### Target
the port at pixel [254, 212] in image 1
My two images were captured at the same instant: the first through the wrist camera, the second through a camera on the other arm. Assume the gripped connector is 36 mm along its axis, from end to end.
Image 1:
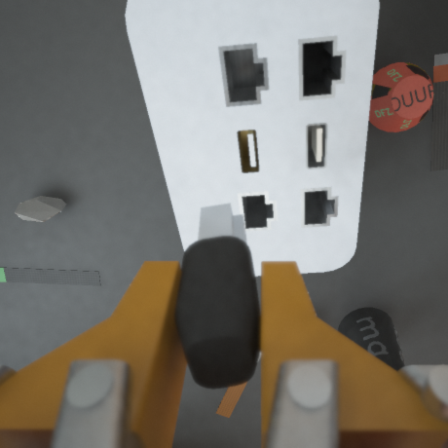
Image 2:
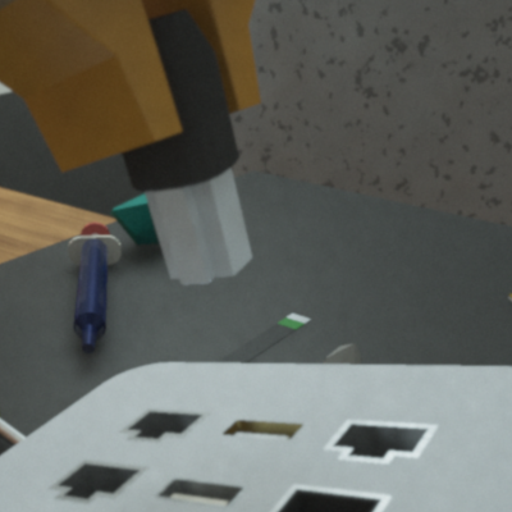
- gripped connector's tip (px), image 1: (220, 226)
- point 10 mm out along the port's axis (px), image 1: (254, 231)
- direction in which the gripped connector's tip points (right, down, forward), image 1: [-0.09, -0.51, 0.86]
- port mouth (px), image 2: (164, 422)
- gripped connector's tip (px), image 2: (211, 269)
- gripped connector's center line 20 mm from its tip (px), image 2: (176, 140)
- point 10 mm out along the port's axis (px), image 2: (149, 370)
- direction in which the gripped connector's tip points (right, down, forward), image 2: [0.26, 0.81, 0.52]
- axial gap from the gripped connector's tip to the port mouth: 24.8 mm
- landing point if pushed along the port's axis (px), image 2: (244, 408)
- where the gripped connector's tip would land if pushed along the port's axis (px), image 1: (228, 176)
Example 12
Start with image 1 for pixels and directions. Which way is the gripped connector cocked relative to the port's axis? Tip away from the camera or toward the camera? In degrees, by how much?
away, 3 deg
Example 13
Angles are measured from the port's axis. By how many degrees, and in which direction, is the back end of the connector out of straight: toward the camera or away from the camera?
3°, toward the camera
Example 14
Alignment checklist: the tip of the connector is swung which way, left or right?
left
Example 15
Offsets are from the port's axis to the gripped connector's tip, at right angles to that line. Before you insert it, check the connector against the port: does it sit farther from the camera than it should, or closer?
Closer
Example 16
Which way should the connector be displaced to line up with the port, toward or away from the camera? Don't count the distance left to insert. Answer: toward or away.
away
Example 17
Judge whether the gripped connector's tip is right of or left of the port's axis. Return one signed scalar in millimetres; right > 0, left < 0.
-8.7
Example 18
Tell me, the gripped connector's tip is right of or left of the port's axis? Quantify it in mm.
left, 8.7 mm
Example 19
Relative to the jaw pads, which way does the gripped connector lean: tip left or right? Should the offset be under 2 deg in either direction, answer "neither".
left
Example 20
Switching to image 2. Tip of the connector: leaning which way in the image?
Right
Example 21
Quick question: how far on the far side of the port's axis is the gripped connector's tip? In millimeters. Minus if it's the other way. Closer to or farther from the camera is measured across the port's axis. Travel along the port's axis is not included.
-2.9
